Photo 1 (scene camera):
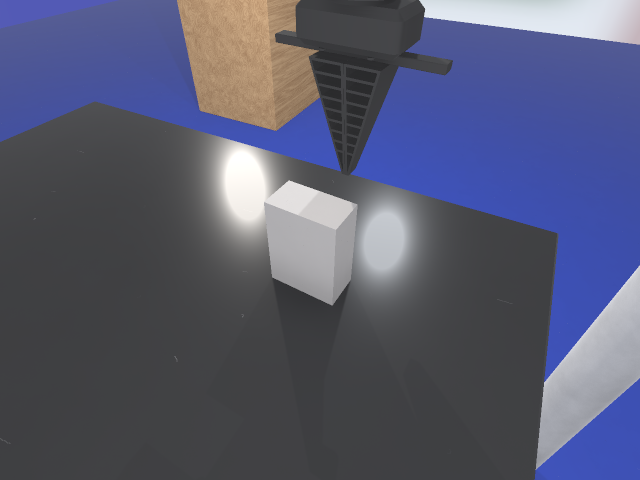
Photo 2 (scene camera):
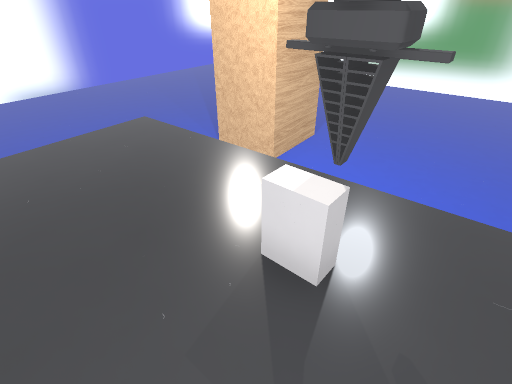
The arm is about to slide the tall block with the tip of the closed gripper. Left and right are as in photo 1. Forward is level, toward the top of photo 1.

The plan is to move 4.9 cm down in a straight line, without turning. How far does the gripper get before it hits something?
All the way
